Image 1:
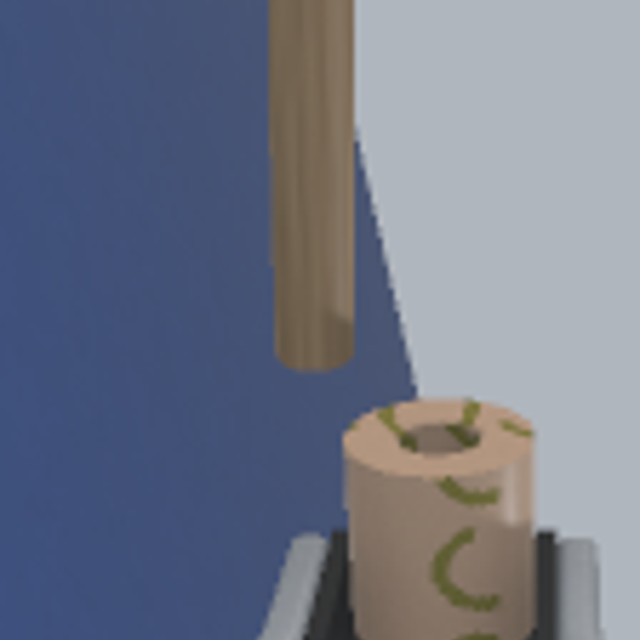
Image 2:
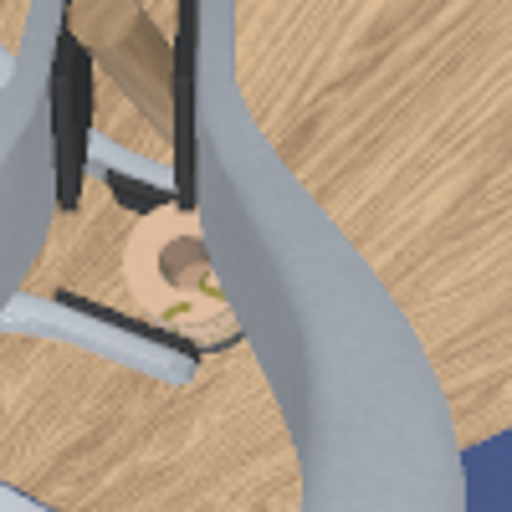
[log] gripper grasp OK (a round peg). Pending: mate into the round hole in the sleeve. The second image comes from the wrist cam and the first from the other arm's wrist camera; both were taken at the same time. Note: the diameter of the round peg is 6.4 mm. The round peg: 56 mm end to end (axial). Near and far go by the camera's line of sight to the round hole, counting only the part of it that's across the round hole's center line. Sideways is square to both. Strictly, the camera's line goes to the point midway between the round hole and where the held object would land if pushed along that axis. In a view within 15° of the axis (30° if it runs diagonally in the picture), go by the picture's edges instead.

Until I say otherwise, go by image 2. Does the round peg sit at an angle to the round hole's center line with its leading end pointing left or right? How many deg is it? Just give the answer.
6.3° right
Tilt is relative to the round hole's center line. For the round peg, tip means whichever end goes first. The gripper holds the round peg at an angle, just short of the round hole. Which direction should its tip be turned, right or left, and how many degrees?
Left, 6.3 degrees
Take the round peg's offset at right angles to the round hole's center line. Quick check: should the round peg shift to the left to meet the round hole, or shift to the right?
It should shift to the left.
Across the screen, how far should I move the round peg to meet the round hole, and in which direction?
10 mm to the left
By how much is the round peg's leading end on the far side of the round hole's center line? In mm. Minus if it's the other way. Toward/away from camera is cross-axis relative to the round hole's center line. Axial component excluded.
5
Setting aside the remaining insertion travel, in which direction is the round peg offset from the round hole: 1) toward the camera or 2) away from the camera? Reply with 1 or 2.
2
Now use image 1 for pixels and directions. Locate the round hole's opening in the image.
(439, 436)
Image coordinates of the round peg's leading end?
(314, 352)
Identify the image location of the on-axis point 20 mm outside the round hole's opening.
(434, 198)
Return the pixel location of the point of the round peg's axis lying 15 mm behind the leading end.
(312, 183)
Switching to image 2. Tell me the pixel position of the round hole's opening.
(184, 261)
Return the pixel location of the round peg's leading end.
(238, 184)
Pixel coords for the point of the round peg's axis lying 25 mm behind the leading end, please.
(188, 122)
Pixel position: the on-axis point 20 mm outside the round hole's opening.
(162, 221)
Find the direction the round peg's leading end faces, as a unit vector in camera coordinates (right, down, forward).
[0.17, 0.38, 0.91]
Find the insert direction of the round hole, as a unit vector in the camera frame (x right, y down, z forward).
[0.05, 0.39, 0.92]
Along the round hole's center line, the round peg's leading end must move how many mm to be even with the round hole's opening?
6 mm
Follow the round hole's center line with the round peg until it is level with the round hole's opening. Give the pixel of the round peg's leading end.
(243, 196)
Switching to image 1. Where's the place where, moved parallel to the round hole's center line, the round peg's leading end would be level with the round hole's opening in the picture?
(318, 418)
